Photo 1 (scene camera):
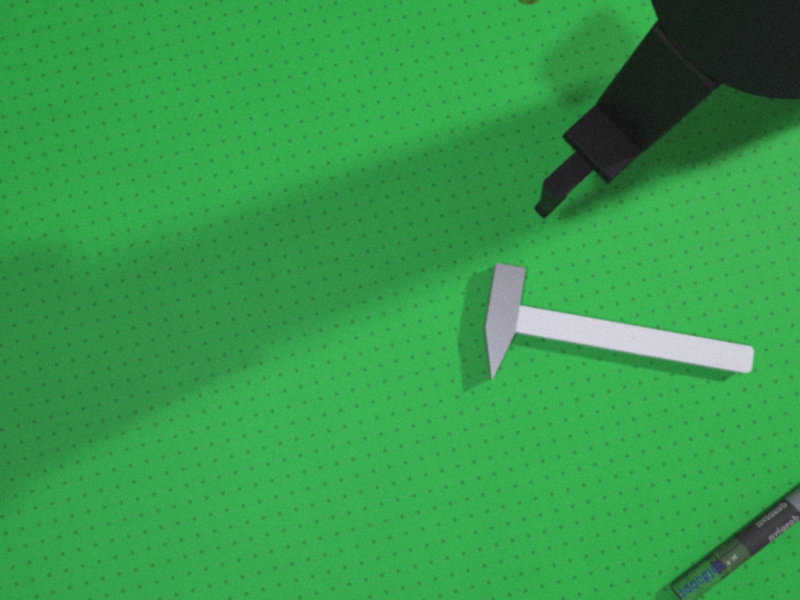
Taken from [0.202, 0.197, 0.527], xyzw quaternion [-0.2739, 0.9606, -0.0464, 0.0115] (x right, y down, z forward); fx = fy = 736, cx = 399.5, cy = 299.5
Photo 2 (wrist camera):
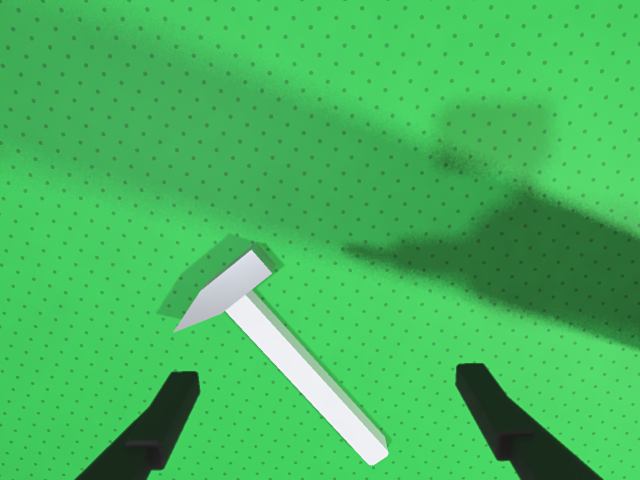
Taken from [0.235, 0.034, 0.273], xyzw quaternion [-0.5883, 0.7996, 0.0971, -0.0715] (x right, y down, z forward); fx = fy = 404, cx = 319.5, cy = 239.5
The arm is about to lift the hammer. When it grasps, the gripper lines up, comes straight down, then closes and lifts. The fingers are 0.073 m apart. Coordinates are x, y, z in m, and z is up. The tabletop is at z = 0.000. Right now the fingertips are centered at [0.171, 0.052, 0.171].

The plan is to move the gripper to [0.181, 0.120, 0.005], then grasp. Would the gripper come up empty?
Yes.

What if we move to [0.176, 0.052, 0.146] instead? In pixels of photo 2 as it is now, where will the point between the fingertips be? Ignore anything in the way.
[321, 325]

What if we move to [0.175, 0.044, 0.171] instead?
[350, 359]

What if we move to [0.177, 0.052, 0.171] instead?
[321, 361]

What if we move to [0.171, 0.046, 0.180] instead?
[348, 393]
